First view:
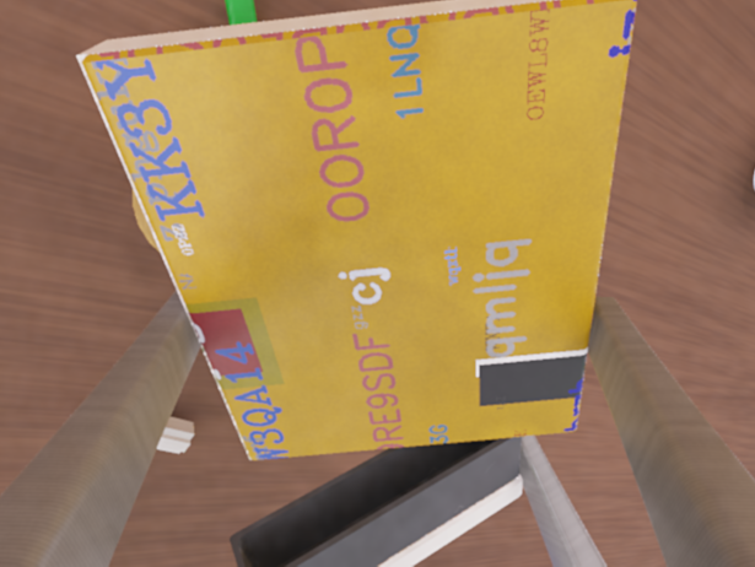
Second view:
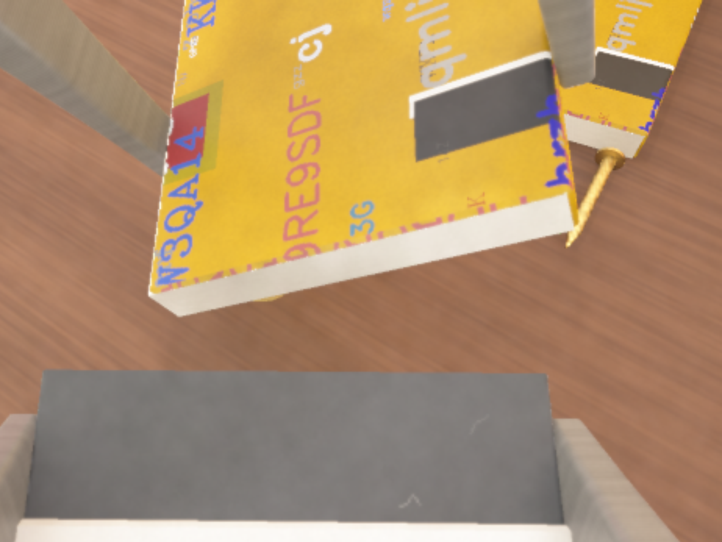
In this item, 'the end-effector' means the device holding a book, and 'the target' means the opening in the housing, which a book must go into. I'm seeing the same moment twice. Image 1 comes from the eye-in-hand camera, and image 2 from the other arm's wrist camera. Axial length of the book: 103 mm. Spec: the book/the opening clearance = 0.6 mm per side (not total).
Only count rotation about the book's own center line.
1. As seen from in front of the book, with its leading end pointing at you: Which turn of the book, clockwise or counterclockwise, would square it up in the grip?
Counterclockwise
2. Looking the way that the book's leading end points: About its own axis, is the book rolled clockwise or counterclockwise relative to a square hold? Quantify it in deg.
Counterclockwise, 2.3°
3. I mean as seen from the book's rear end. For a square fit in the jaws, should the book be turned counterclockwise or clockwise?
Clockwise
